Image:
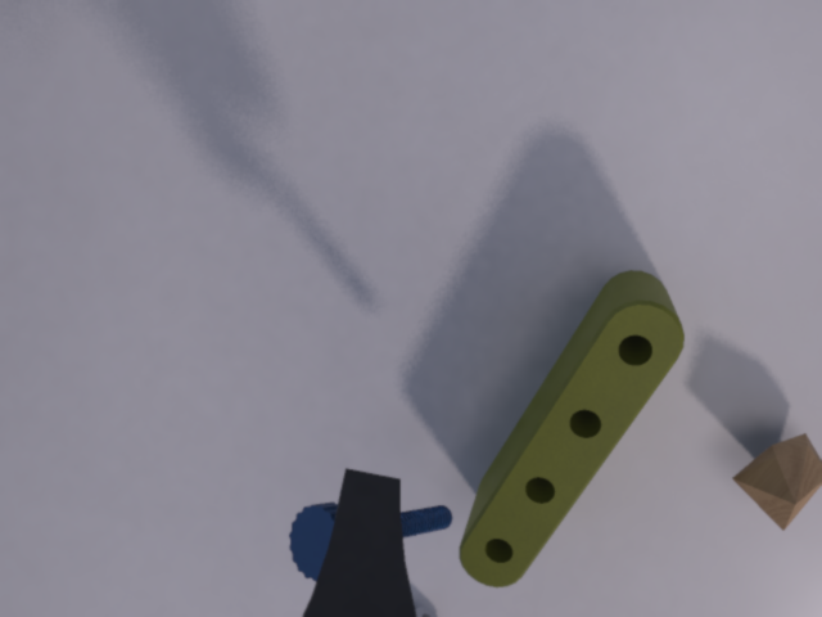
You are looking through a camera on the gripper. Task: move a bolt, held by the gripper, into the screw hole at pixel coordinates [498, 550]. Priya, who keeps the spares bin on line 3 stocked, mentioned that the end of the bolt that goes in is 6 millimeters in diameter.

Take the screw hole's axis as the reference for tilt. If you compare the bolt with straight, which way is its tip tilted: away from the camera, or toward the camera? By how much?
Away from the camera, 16.5 degrees
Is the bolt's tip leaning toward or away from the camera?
It's leaning away from the camera.
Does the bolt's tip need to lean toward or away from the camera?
It needs to lean toward the camera.
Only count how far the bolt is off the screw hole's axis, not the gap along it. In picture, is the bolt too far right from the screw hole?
No
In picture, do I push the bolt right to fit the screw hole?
Yes
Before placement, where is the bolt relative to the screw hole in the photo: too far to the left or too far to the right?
It's too far to the left.
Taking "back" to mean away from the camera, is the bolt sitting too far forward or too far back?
too far forward
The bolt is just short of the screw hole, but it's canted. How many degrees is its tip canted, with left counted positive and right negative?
-27.6°
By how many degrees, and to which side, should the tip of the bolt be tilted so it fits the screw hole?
27.6° to the left
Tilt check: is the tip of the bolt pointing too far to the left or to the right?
right
